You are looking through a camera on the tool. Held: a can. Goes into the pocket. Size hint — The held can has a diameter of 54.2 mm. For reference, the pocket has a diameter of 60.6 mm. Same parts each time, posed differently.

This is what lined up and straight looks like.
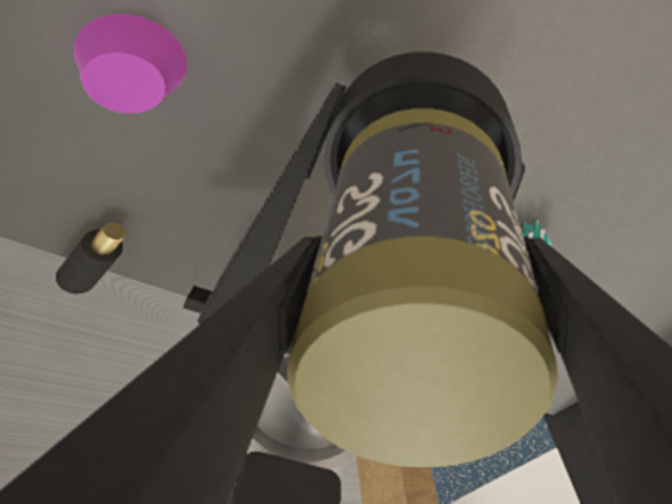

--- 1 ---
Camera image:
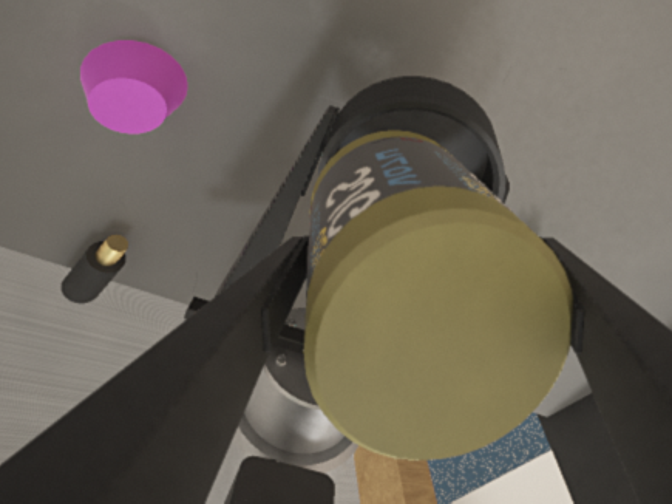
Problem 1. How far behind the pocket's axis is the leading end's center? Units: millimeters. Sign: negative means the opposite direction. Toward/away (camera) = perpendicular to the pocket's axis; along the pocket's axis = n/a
-1

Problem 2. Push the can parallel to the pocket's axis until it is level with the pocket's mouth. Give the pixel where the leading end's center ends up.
[393, 184]

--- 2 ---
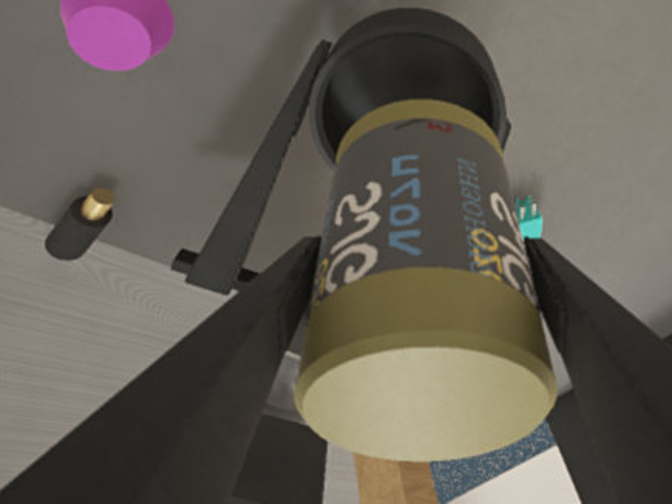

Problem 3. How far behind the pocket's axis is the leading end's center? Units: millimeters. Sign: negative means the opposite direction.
8

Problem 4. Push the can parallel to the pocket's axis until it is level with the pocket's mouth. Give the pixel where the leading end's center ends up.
[419, 142]

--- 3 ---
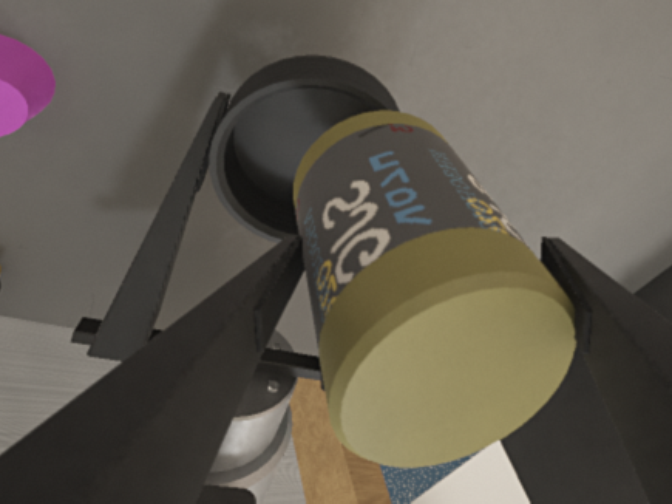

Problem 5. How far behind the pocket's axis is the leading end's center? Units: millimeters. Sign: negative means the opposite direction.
-2

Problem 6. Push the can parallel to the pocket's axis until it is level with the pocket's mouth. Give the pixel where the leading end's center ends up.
[373, 164]

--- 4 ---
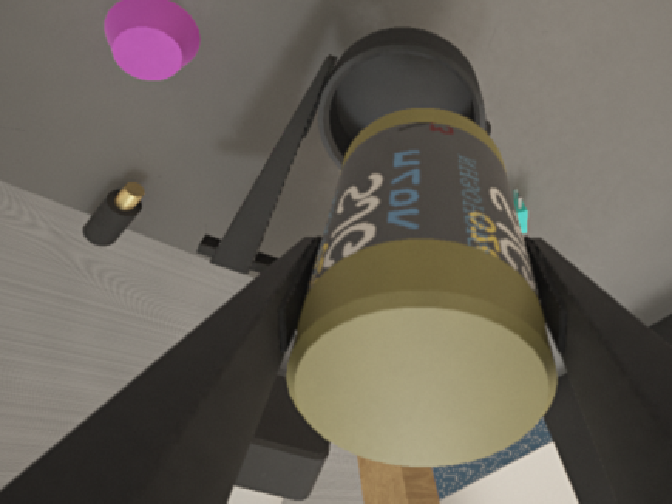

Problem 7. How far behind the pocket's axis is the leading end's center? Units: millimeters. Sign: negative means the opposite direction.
-2

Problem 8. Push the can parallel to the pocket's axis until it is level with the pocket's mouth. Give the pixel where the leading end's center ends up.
[423, 122]

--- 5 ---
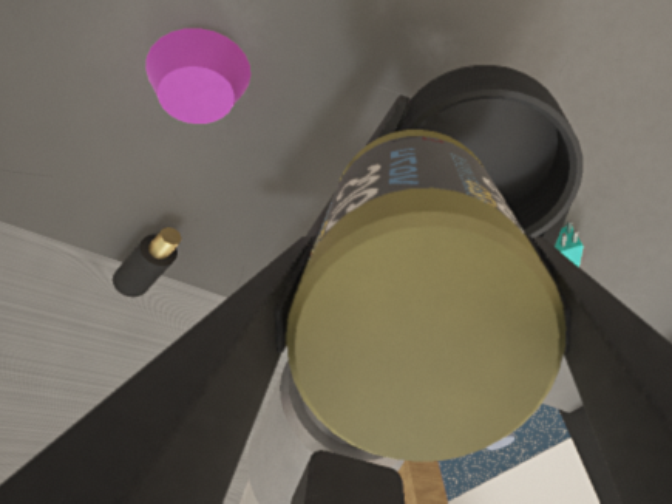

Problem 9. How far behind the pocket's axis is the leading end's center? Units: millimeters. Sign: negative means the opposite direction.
1

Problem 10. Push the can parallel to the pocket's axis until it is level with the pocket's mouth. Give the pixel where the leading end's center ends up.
[415, 185]

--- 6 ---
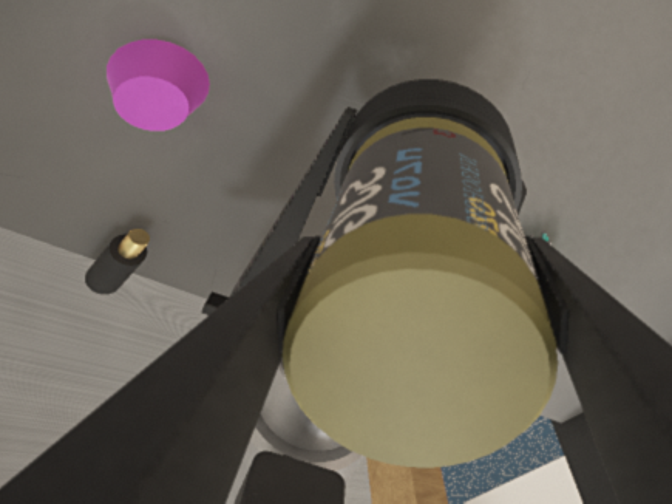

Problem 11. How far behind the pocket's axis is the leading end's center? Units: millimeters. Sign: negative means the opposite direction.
-8

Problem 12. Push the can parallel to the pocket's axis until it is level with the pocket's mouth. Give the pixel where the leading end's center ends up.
[427, 172]
